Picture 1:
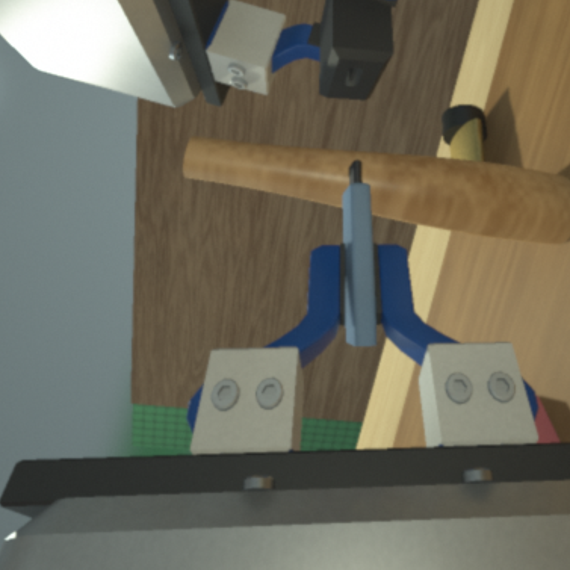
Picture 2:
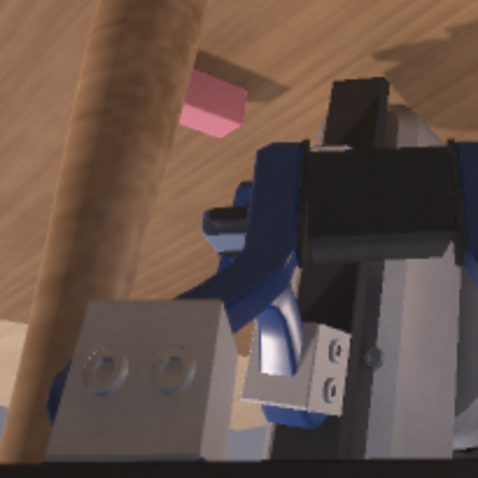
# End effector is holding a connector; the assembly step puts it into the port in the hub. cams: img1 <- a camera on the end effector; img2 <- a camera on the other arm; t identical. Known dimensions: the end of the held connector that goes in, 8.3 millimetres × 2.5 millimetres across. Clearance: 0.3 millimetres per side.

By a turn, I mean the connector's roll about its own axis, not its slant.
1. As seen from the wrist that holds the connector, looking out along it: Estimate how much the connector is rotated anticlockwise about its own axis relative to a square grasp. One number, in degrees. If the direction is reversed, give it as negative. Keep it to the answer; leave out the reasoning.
-10
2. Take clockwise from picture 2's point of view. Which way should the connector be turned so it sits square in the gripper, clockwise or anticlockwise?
clockwise
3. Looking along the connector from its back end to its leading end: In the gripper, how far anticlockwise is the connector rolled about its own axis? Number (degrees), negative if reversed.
-10
